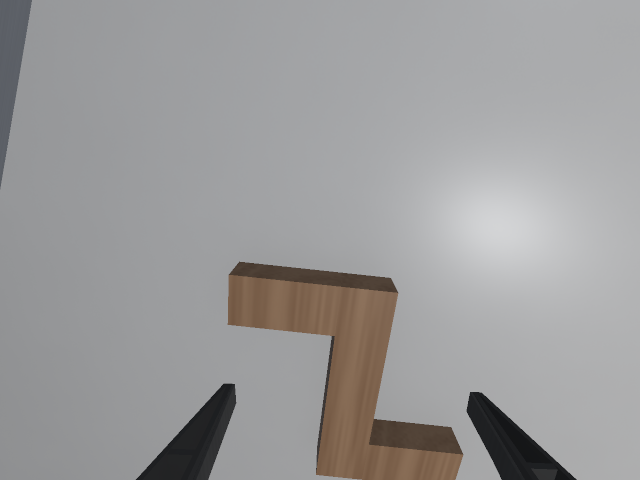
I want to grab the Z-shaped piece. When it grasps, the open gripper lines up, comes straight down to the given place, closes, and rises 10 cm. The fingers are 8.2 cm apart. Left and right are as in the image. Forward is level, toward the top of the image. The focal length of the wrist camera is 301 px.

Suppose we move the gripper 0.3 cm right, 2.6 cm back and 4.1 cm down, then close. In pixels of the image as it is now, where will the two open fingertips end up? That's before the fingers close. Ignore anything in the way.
(270, 373) and (431, 378)

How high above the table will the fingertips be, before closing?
0.3 cm

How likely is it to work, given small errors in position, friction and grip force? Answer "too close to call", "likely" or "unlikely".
likely

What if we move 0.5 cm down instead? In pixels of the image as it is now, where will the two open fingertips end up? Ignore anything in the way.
(239, 382) and (461, 390)

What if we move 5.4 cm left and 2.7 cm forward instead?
(71, 325) and (315, 332)

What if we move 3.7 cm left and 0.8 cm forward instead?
(129, 372) and (363, 380)

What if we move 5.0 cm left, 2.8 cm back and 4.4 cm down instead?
(171, 370) and (326, 375)

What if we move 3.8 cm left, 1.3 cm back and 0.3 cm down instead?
(140, 413) and (357, 421)

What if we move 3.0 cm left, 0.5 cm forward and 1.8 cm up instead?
(115, 424) and (393, 435)
